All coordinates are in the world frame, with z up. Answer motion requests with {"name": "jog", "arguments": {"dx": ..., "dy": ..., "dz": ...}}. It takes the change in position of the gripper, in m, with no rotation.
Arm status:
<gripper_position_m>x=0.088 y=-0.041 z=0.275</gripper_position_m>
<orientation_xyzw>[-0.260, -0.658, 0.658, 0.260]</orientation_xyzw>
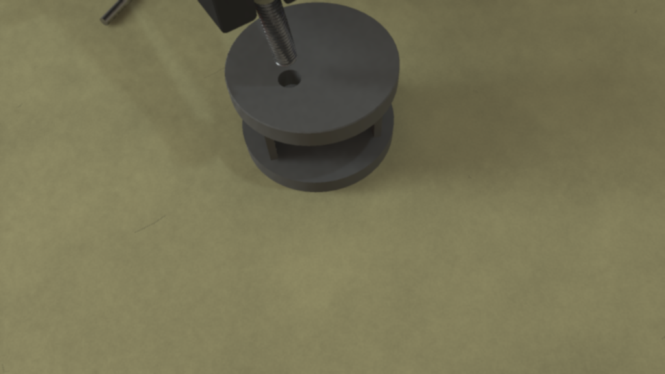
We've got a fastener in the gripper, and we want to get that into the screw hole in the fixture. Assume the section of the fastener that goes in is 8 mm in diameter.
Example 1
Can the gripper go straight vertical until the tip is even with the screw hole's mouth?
{"name": "jog", "arguments": {"dx": 0.000, "dy": 0.000, "dz": -0.010}}
